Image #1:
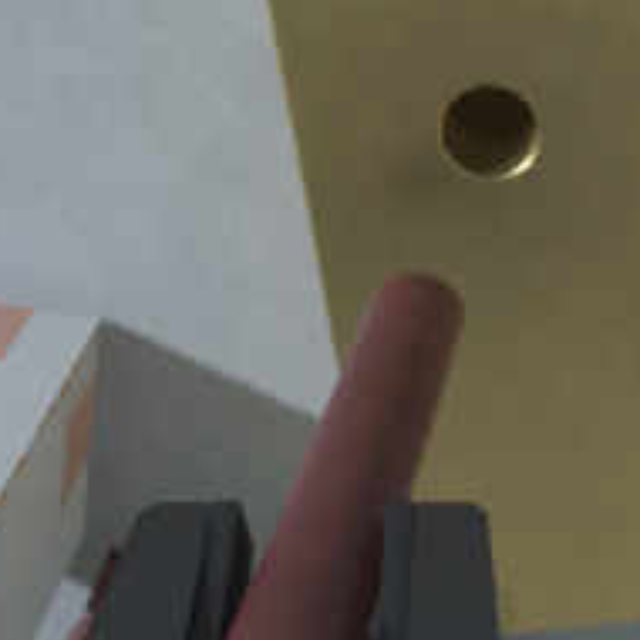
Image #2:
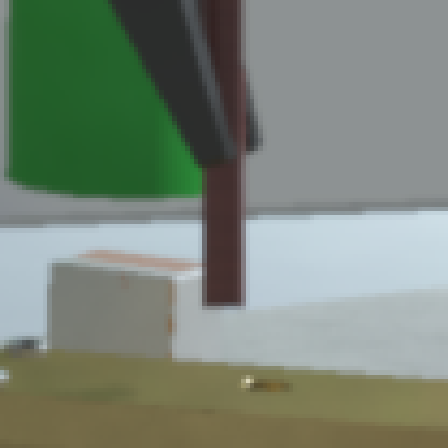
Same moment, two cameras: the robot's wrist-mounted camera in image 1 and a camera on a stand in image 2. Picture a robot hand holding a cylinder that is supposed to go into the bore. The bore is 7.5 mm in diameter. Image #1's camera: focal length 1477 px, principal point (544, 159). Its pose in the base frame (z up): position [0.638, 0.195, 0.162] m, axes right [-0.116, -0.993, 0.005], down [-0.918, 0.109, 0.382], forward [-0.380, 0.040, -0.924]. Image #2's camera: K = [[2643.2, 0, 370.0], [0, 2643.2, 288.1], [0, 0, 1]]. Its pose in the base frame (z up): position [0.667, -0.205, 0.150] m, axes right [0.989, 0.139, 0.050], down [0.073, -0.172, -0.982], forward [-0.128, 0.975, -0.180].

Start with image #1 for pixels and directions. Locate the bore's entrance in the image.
(488, 132)
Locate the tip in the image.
(417, 313)
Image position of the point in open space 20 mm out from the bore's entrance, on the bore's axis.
(479, 247)
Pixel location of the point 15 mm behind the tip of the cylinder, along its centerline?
(370, 443)
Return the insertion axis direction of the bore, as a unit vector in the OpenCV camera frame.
[0.00, -0.38, 0.92]
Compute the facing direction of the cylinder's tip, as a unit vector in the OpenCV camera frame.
[0.12, -0.45, 0.88]
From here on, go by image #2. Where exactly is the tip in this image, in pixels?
(223, 307)
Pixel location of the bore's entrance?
(268, 385)
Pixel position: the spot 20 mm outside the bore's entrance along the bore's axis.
(273, 262)
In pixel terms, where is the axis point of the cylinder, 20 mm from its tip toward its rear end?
(222, 183)
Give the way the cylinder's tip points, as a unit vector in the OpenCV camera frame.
[0.00, 1.00, 0.04]
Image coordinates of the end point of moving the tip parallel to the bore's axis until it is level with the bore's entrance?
(220, 373)
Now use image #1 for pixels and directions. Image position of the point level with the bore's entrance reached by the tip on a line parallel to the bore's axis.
(428, 246)
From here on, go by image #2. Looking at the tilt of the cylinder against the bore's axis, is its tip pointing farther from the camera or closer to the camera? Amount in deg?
8° closer
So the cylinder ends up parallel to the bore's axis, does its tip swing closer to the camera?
no
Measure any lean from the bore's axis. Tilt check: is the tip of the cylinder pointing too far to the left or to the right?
right
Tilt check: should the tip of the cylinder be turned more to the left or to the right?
left
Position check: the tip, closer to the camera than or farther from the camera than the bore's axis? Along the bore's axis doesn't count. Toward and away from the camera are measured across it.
farther
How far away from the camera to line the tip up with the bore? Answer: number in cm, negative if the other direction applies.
-0.75
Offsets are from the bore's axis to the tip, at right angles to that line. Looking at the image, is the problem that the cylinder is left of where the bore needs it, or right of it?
It's left of it.
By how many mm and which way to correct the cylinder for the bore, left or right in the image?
7.8 mm right
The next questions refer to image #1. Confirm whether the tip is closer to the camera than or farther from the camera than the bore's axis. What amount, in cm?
1.02 cm farther
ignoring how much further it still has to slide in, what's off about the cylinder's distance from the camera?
it's too far
